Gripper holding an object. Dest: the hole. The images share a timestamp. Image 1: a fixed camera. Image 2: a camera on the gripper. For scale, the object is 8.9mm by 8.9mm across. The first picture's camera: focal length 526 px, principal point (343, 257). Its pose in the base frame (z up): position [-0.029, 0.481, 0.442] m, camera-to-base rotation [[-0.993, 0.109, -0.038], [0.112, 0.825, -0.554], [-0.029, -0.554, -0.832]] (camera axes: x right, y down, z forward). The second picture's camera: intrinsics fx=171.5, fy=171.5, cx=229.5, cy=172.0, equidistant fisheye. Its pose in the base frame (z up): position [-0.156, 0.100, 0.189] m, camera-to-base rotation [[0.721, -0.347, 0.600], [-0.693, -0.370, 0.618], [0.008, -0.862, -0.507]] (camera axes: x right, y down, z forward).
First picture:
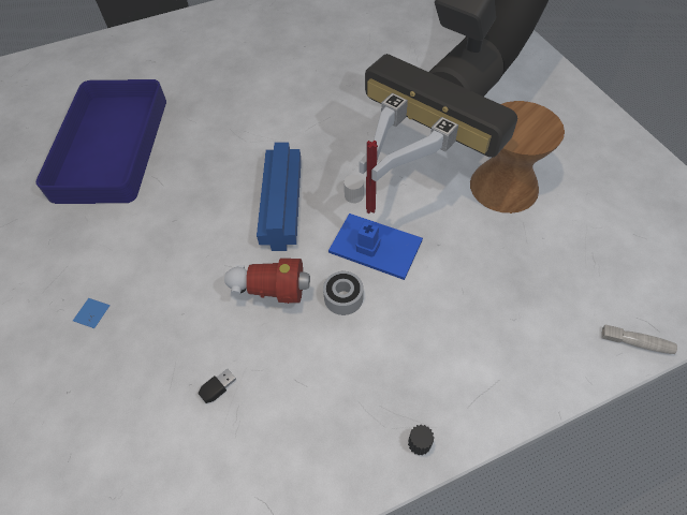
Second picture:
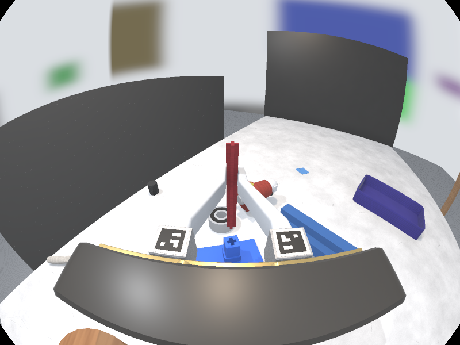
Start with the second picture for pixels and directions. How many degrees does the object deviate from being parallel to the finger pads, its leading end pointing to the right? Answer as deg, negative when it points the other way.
0

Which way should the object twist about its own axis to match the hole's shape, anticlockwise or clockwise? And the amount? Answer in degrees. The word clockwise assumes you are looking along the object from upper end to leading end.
Unclear from this view: probably between 13° clockwise and 18° anticlockwise. I'd look again from closer, or from another side.

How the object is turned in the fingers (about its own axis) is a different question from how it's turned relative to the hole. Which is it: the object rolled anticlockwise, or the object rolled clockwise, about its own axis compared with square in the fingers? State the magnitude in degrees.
Unclear from this view: probably between 5° clockwise and 26° anticlockwise. I'd look again from closer, or from another side.

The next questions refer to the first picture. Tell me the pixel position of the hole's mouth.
(368, 229)

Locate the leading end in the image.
(370, 210)

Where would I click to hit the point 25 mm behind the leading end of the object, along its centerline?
(371, 192)

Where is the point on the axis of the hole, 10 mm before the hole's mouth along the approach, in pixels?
(368, 222)

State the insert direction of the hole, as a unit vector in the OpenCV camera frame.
[0.03, 0.55, 0.83]

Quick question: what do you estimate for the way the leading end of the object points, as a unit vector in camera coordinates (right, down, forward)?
[0.03, 0.55, 0.83]

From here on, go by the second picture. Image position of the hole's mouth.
(231, 241)

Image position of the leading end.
(231, 225)

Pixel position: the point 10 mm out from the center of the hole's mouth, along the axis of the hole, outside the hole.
(231, 235)

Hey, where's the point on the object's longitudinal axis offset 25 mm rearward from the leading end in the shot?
(231, 206)

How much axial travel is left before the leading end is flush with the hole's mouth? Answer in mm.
28.2 mm

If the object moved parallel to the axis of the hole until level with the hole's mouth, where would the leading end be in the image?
(230, 242)

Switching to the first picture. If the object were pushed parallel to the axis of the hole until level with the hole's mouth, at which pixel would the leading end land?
(370, 228)
